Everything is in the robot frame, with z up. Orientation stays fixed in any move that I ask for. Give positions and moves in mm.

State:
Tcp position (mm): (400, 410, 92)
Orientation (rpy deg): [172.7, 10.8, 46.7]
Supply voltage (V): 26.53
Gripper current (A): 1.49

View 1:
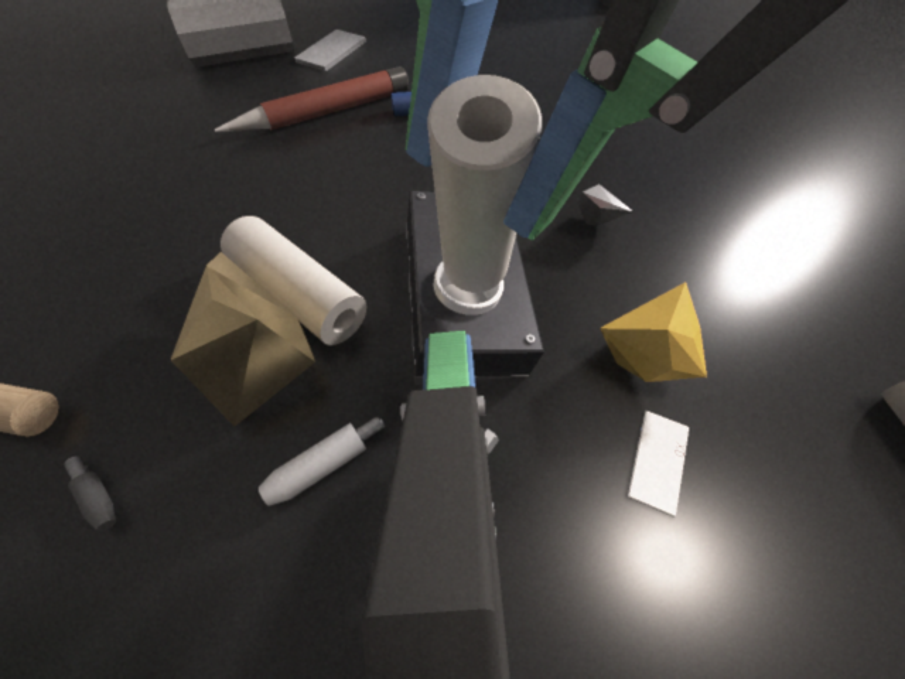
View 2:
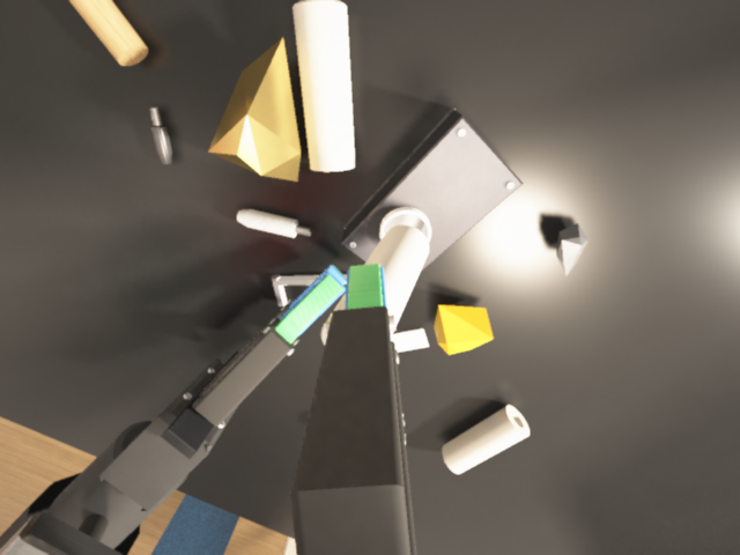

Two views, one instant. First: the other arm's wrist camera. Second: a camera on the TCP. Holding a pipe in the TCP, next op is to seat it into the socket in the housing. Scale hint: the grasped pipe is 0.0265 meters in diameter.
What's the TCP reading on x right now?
400
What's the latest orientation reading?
[172.7, 10.8, 46.7]
